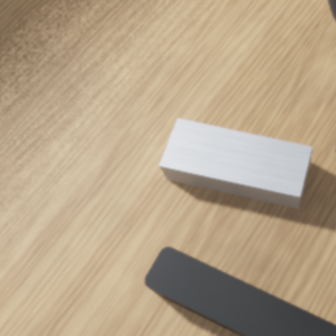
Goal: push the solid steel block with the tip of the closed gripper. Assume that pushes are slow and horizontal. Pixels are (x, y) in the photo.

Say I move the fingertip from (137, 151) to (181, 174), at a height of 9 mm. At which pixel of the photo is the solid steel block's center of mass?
(238, 163)

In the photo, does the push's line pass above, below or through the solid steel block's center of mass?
Below it

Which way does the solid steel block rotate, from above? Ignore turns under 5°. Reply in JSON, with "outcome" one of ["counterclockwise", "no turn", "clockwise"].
{"outcome": "counterclockwise"}
